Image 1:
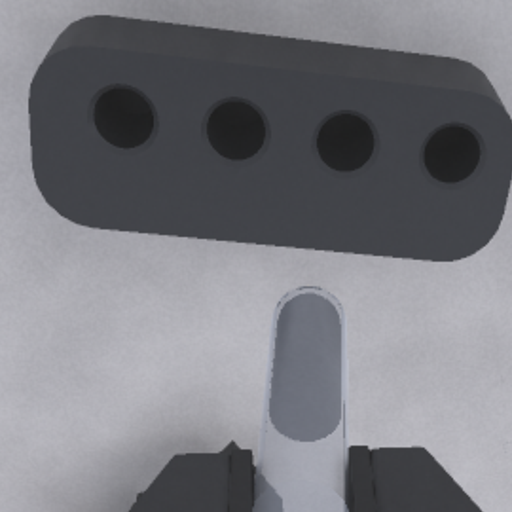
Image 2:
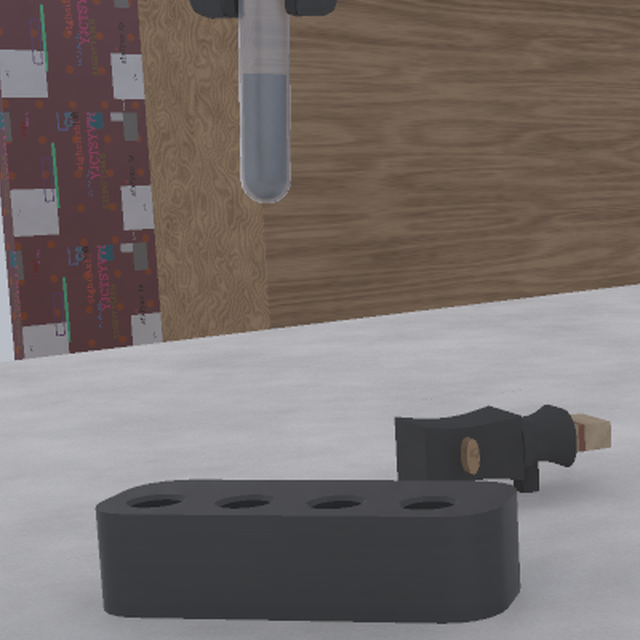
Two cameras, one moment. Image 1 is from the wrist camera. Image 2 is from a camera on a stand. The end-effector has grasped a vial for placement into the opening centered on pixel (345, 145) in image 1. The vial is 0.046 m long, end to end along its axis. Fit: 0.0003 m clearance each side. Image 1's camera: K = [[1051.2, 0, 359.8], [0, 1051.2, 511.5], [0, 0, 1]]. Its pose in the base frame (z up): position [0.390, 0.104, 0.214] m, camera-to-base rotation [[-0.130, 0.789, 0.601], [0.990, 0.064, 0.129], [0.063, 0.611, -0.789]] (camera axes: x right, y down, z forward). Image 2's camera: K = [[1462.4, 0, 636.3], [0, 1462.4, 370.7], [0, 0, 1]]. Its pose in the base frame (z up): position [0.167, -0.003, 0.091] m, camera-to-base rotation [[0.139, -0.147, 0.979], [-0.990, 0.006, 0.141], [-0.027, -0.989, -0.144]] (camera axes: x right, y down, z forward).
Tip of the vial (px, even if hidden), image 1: [309, 306]
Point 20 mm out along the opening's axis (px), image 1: [352, 185]
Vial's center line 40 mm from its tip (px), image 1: [302, 486]
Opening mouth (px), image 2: [245, 501]
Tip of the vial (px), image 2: [266, 203]
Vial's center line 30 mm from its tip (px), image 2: [264, 53]
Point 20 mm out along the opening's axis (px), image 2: [239, 407]
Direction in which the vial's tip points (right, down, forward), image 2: [-0.02, 0.99, 0.13]
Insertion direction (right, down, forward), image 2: [0.03, 0.99, 0.14]
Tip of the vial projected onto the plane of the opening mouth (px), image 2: [284, 499]
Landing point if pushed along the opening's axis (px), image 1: [301, 150]

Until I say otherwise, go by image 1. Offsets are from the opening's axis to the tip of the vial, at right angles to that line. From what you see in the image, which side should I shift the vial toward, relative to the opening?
The right

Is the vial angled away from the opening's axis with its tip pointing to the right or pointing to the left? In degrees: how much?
Right, 3°
